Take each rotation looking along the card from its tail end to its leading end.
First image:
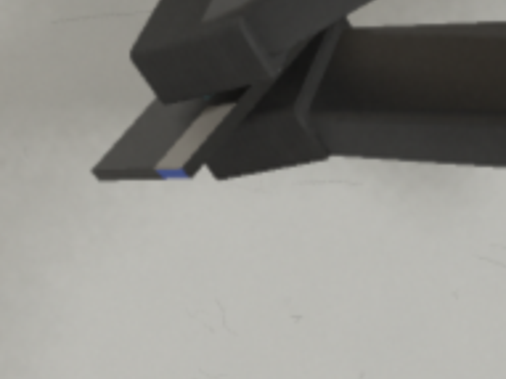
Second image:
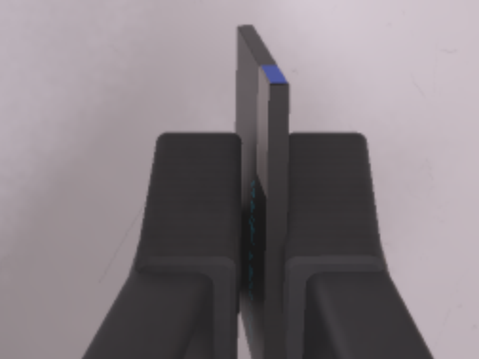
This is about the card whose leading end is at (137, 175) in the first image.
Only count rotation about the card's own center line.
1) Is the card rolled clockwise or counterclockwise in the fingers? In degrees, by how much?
Clockwise, 9 deg

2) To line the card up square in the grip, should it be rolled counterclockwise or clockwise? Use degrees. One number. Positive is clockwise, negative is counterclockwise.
-9
